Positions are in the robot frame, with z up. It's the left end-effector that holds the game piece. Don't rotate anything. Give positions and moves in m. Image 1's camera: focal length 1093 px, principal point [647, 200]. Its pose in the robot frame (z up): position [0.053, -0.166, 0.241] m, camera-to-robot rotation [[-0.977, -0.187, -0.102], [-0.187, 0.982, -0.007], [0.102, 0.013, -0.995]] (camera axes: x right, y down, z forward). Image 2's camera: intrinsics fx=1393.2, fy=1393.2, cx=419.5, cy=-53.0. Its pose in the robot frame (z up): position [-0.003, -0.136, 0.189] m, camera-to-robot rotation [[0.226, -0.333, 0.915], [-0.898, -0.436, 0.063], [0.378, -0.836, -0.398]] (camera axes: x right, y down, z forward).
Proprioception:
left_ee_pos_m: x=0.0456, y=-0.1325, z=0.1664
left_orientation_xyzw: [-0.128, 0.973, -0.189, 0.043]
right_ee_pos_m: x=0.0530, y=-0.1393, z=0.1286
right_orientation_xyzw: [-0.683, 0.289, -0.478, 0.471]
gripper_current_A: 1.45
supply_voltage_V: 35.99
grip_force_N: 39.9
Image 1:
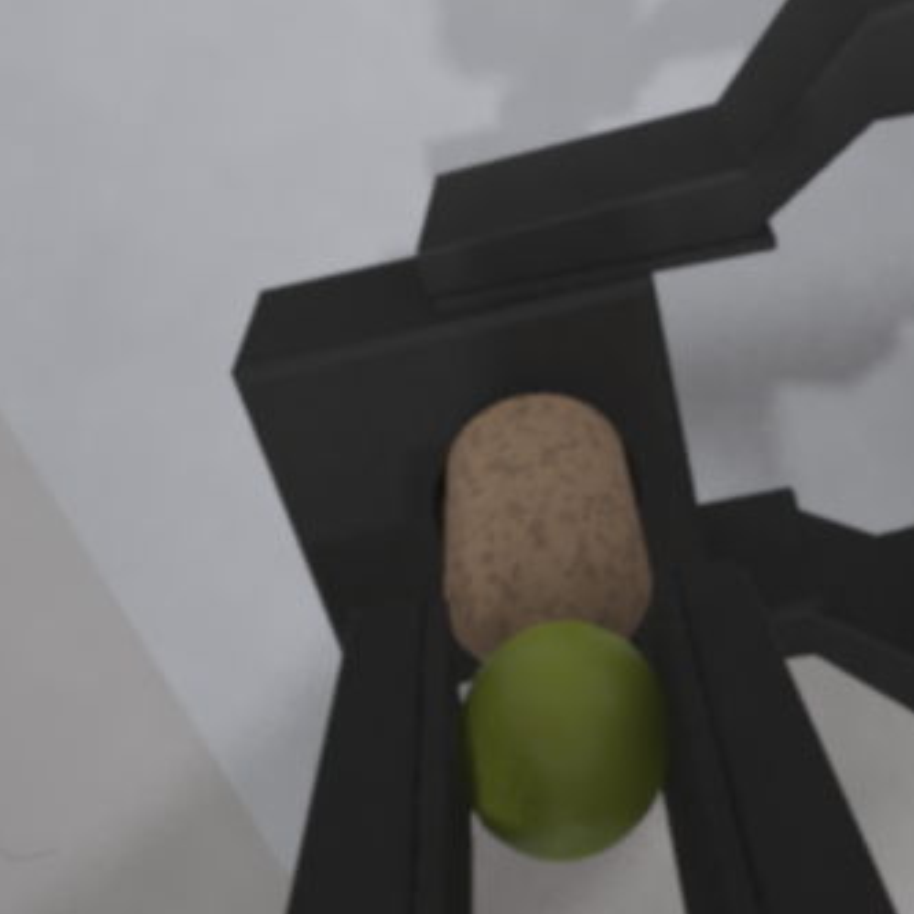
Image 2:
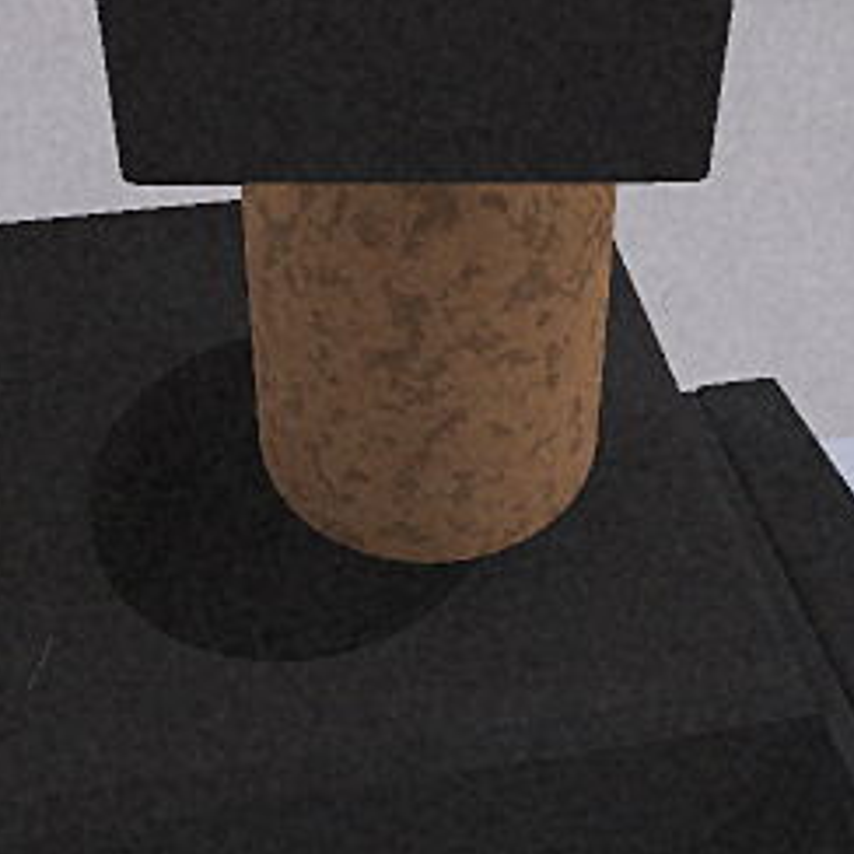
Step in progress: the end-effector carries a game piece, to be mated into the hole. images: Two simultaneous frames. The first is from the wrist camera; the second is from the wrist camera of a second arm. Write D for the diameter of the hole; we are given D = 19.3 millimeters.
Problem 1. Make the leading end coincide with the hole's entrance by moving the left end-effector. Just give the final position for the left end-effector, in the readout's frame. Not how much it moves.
x=0.0446, y=-0.1280, z=0.1613
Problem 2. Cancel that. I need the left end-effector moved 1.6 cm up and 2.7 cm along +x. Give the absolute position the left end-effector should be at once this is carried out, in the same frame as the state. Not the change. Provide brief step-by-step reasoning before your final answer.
Now at x=0.0456, y=-0.1325, z=0.1664
Move by x=0.0270, y=0.0000, z=0.0160
x: 0.0456 + 0.0270 = 0.0726
y: -0.1325 + 0.0000 = -0.1325
z: 0.1664 + 0.0160 = 0.1824
Final answer: x=0.0726, y=-0.1325, z=0.1824
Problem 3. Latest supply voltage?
35.99 V
